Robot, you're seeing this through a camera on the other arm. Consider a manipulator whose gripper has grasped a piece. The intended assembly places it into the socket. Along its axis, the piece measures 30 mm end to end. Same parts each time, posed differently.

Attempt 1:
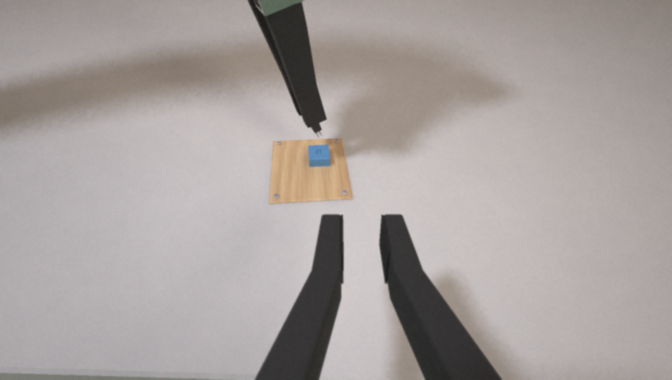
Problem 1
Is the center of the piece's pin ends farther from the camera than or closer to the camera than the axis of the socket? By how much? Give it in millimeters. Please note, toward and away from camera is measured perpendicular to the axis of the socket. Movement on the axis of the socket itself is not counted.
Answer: Closer, 1.1 mm
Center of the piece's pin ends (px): (318, 134)

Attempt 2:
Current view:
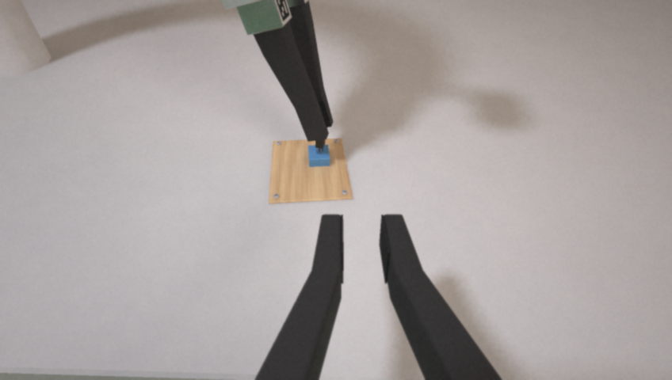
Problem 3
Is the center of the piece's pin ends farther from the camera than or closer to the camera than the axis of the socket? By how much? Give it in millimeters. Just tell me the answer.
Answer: Closer, 0.5 mm
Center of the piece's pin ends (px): (320, 151)

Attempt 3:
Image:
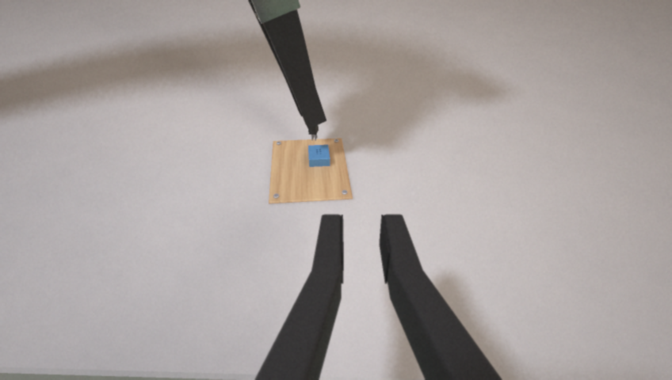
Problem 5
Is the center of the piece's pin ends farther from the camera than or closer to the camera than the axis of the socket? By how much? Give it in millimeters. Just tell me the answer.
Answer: Farther, 1.6 mm
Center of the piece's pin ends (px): (314, 139)

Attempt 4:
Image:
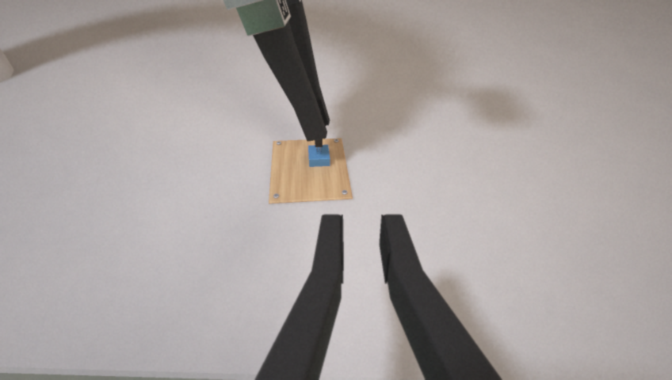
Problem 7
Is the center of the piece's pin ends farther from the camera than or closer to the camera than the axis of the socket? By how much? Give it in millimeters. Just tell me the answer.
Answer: 0.0 mm
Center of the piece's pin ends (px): (318, 150)
